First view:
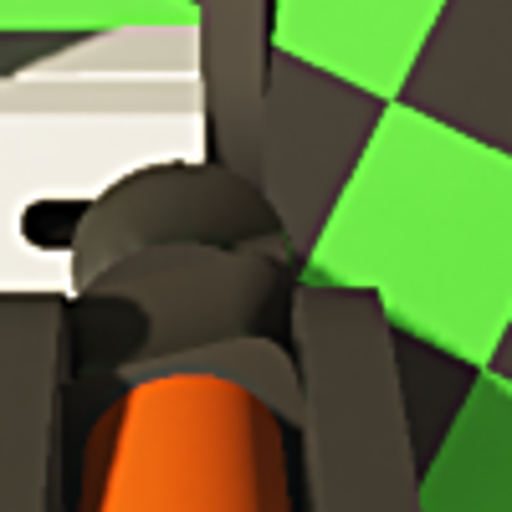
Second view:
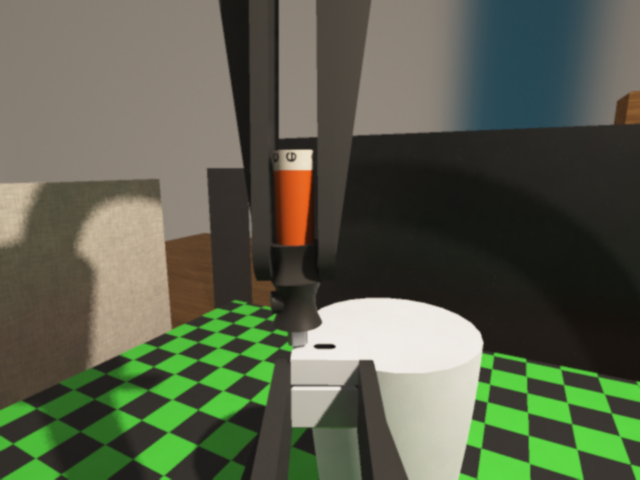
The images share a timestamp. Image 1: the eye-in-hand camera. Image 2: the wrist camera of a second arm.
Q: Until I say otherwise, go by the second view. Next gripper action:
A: Roll the grasped piece 14 deg clockwise, as seen from its back end. Move the grasped piece 8.4 mm to the right. Then push it straight in.
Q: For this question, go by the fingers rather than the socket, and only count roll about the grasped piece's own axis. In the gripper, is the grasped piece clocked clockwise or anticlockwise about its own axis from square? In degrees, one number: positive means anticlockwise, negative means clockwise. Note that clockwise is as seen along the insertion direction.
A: 14
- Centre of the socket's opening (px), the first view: (68, 224)
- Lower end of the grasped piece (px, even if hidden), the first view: (180, 225)
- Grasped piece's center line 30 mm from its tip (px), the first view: (182, 433)
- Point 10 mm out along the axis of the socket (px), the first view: (59, 280)
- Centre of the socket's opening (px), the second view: (324, 346)
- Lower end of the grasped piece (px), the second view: (298, 343)
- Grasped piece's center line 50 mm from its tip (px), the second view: (294, 183)
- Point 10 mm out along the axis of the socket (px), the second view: (324, 316)
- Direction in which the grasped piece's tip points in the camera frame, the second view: [0.01, 0.98, 0.17]
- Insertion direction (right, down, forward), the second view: [0.00, 0.98, 0.19]
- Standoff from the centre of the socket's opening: 1.1 mm
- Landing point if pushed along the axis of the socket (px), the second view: (298, 346)
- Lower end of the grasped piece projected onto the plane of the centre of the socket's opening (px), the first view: (180, 219)
